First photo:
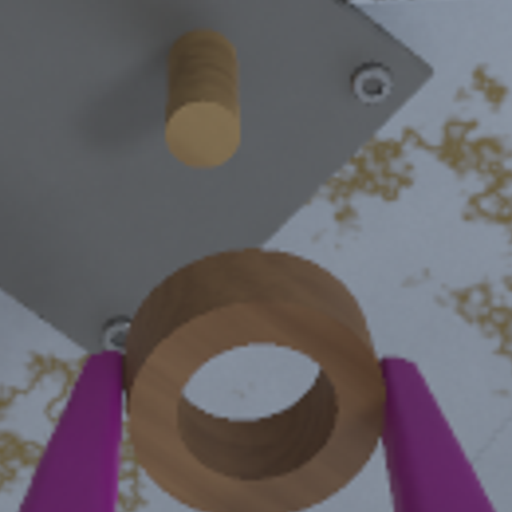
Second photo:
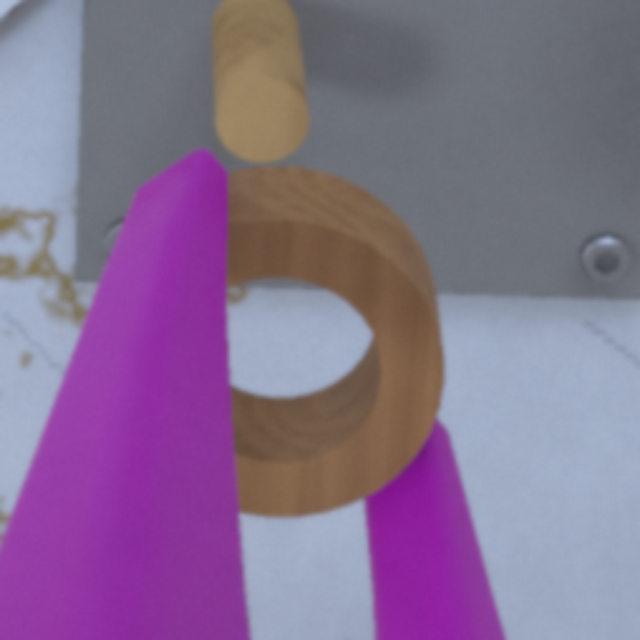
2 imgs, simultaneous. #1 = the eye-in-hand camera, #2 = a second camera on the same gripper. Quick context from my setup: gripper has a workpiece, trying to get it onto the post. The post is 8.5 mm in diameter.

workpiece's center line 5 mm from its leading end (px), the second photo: [278, 342]
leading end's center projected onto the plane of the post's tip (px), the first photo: [238, 156]
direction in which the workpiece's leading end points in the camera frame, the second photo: [0.06, -0.25, 0.97]

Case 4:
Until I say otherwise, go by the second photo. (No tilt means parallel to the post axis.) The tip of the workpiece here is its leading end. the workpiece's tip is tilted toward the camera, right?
no
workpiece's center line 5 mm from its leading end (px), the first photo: [252, 385]
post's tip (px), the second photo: [262, 120]
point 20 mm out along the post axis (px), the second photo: [272, 233]

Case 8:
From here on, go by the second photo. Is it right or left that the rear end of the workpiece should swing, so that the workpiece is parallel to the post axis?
right

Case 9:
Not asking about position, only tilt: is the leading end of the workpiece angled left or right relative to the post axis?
right
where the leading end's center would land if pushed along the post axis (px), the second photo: [258, 72]
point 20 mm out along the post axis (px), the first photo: [203, 225]
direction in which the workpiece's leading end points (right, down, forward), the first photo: [-0.05, -0.37, 0.93]
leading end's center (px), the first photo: [246, 355]
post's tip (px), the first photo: [202, 134]

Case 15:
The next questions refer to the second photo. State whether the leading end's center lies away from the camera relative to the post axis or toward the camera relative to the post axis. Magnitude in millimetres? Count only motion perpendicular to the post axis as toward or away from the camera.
toward, 5 mm

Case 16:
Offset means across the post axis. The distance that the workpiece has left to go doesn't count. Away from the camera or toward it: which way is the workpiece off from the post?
toward
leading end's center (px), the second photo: [279, 309]
